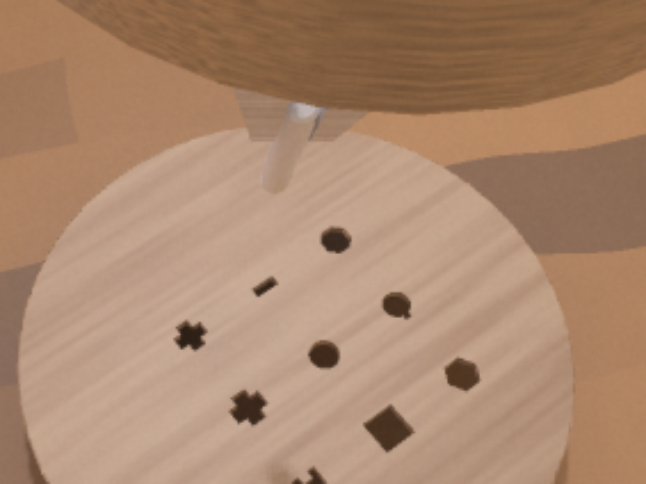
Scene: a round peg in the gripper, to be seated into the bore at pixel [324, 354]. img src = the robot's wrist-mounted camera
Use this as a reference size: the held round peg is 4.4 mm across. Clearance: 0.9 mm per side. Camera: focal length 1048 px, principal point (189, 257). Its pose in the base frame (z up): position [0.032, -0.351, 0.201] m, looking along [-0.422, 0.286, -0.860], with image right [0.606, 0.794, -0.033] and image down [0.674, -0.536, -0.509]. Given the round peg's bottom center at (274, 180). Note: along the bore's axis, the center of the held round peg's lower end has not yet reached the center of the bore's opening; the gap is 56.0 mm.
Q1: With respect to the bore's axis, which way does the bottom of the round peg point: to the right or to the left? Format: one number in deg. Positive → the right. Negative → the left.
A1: -5
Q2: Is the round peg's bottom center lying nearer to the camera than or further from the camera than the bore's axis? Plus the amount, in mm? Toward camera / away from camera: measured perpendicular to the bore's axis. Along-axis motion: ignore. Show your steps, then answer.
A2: Bottom at (274, 180), bore at (324, 354)
Gap along the axis ≈ 56.0 mm
Pushed straight in, it lands at (263, 344)
Its miss has a component of 2.2 px further from the camera
Scale that way ≈ 4.64 px/mm
Offset = 2.2 / 4.64 = 0.5 mm
So: 0.5 mm further
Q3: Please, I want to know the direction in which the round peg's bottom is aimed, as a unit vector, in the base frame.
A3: [-0.32, 0.20, -0.93]
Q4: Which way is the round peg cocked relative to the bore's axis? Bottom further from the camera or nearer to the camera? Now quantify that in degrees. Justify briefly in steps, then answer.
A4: Bottom at (274, 180)
30 mm back along its center line: (295, 123)
If it were straight, that would be at (283, 42)
The difference has a component of 68.7 px nearer to the camera
At about 6.33 px/mm, that's 68.7 / 6.33 = 10.9 mm
Its tail end leans asin(10.9 / 30) = 21° that way, so its bottom points further from the camera
So: 21° further
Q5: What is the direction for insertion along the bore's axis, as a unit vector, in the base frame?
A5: [0.00, 0.00, -1.00]
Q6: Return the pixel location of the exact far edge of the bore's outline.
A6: (325, 340)
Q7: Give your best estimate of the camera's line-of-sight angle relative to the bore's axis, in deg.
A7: 26
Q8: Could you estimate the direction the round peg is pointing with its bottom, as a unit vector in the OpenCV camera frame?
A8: [0.00, 0.15, 0.99]
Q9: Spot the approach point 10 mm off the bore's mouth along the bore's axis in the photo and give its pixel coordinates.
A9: (328, 331)
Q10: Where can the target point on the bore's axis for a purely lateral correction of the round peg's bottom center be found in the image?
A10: (353, 191)
